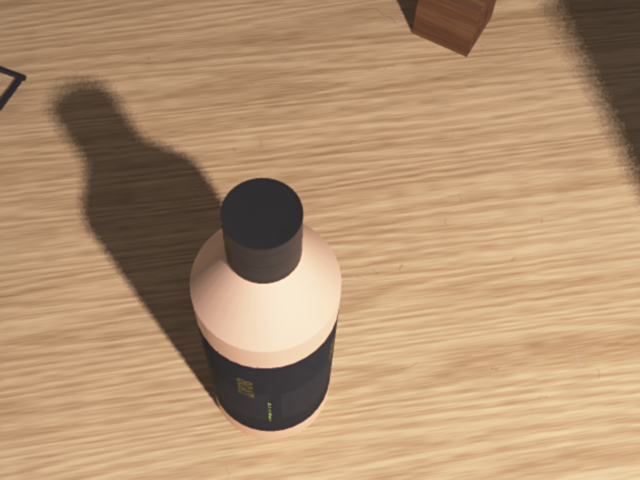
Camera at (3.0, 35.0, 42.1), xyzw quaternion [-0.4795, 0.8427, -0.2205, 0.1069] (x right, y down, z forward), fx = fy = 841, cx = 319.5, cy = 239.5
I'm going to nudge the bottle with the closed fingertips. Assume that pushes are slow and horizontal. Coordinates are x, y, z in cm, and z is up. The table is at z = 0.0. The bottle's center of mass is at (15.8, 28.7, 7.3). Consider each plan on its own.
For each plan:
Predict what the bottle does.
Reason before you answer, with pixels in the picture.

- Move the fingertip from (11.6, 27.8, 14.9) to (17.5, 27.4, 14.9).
Center of mass: (268, 329)
Path: (345, 331) to (270, 201)
The push is 14.9 cm up, and the edge of the base is 3.0 cm past the center of mass.
Tipping takes table friction over about 0.2, and most tables have more.
Answer: It starts to tip over.

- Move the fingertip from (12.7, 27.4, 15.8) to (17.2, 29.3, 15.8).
Center of mass: (268, 329)
Path: (337, 289) to (228, 215)
The push is 15.8 cm up, and the edge of the base is 3.0 cm past the center of mass.
Tipping takes table friction over about 0.2, and most tables have more.
Answer: It starts to tip over.
